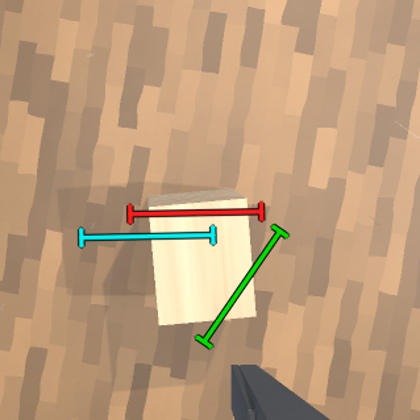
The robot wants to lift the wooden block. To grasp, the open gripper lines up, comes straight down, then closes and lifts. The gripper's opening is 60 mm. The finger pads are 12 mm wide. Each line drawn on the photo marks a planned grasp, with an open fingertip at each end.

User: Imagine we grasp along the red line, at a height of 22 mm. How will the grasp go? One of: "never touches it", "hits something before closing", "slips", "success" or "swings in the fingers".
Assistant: success
